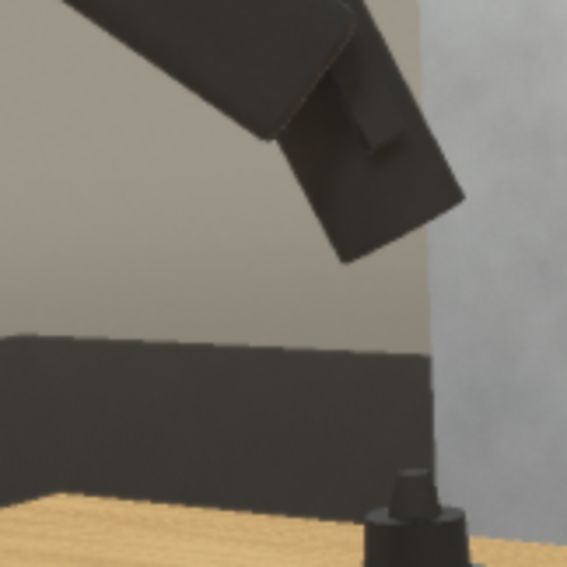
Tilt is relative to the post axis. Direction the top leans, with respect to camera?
Away from the camera.
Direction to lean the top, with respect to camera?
Toward the camera.
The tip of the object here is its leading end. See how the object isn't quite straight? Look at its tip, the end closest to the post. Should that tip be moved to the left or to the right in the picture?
Left
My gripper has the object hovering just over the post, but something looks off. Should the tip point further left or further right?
Further left.
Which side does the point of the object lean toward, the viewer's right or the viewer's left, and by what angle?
The viewer's right, 25°
